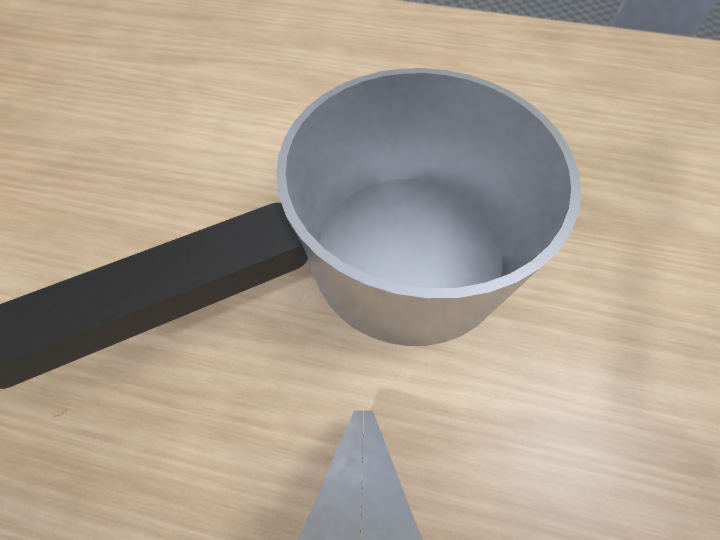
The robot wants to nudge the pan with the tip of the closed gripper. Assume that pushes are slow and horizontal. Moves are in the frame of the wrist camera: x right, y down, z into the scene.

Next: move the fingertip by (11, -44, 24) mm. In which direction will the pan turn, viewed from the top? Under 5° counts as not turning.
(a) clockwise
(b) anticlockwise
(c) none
c
